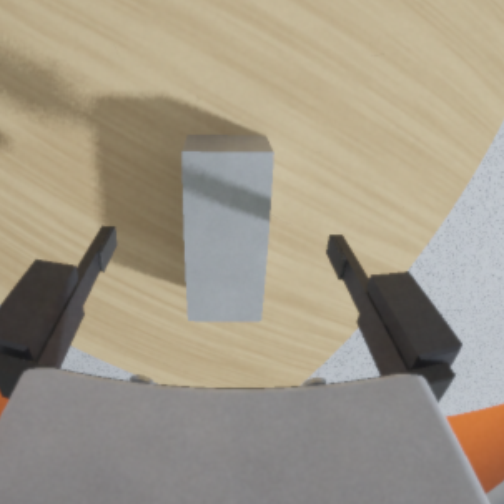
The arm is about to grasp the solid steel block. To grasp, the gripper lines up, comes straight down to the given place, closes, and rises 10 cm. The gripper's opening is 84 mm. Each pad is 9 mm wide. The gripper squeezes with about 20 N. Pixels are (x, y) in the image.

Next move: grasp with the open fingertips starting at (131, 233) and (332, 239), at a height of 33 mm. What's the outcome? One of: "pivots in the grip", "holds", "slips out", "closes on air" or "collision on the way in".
closes on air
